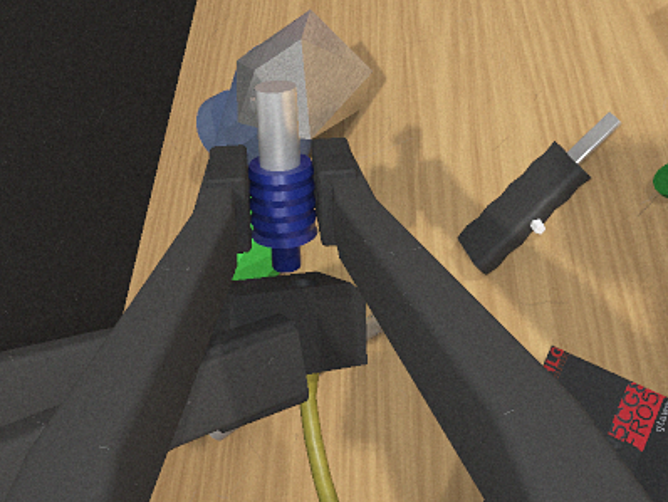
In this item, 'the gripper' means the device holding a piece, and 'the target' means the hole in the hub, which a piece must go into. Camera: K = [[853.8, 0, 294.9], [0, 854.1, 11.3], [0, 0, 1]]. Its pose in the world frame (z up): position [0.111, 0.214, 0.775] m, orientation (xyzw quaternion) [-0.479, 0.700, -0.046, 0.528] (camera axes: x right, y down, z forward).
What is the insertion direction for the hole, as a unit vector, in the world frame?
[-0.71, 0.47, -0.53]
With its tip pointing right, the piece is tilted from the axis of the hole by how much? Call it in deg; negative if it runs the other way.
2
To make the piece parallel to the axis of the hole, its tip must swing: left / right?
left
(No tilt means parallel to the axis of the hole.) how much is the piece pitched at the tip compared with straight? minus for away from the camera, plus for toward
-19°
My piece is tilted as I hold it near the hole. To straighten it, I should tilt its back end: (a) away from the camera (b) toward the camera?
a
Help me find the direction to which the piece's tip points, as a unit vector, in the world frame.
[-0.44, 0.58, -0.69]
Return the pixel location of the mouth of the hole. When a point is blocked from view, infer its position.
(303, 282)
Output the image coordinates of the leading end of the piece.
(286, 265)
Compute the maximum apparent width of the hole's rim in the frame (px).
32 px
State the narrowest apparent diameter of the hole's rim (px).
6 px
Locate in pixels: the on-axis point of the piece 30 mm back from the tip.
(278, 128)
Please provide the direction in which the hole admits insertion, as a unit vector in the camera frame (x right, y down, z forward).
[0.02, 0.99, -0.12]
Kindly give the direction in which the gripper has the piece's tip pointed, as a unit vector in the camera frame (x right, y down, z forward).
[0.06, 0.97, 0.22]
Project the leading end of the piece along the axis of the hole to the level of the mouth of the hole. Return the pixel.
(287, 283)
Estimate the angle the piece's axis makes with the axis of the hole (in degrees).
19°
